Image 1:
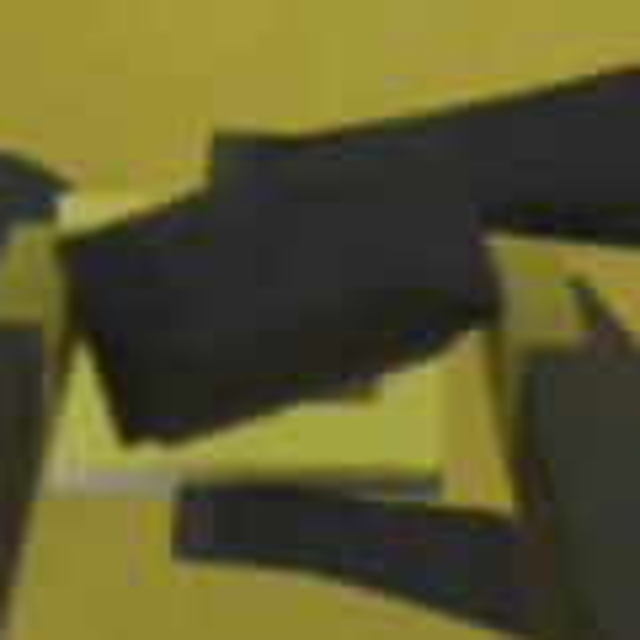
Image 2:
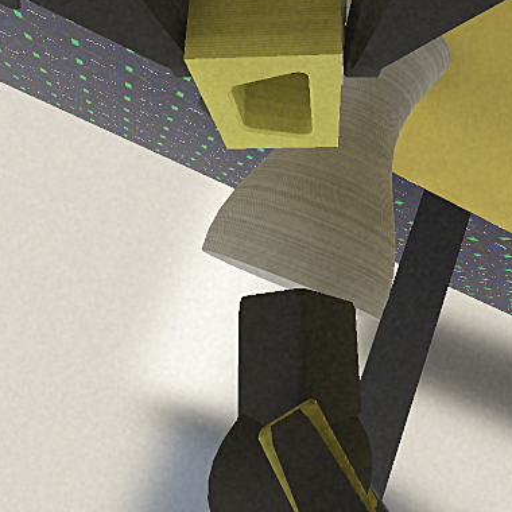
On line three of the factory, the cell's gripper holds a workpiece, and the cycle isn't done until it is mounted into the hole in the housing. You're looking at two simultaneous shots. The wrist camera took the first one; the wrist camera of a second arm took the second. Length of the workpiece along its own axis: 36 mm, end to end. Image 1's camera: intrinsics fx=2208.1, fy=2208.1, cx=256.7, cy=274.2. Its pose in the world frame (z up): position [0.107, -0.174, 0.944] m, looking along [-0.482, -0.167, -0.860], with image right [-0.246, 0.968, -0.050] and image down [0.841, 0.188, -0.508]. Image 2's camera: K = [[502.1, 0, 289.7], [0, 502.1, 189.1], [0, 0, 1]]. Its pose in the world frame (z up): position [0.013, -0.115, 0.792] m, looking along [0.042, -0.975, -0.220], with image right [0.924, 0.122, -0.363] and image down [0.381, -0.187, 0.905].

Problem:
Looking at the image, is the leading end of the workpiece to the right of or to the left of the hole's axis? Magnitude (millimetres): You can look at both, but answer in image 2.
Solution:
Right, 4.5 mm
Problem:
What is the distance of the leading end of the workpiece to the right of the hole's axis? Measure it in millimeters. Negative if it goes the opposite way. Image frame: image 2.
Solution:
4.5
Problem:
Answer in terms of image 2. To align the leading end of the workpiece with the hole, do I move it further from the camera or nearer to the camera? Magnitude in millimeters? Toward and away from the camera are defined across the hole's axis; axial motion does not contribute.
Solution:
Further, 3.3 mm
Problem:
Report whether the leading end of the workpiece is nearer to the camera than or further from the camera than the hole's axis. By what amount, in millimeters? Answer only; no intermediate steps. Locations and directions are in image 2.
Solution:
Nearer, 3.3 mm
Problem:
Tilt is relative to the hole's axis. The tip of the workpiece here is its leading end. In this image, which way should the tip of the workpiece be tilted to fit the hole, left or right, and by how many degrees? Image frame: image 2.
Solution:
Right, 1.7 degrees
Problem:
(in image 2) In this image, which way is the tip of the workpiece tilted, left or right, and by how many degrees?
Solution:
Left, 1.7 degrees
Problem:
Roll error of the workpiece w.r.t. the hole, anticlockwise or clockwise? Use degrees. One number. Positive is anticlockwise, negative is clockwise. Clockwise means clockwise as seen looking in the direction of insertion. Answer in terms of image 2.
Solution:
20.0
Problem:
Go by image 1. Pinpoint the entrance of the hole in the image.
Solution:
[248, 328]
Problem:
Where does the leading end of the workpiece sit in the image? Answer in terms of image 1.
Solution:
[279, 323]
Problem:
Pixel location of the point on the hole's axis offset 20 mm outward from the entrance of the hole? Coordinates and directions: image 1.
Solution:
[246, 296]
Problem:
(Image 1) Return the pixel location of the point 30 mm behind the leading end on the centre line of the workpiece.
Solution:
[281, 272]
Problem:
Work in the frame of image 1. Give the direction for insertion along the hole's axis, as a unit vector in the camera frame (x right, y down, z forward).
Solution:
[0.01, 0.16, 0.99]
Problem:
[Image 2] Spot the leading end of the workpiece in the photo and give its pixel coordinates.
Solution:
[295, 298]
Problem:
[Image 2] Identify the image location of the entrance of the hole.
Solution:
[273, 110]
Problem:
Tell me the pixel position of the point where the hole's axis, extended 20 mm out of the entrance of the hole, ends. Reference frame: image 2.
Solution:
[271, 207]
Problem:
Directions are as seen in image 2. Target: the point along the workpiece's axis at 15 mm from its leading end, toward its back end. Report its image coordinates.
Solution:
[298, 394]
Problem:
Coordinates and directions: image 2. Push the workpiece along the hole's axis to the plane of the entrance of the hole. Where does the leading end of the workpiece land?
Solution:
[297, 102]
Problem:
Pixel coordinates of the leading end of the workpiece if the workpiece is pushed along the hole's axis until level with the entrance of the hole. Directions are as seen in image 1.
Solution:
[277, 378]
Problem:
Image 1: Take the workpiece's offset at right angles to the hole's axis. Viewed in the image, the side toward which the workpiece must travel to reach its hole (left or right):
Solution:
Left
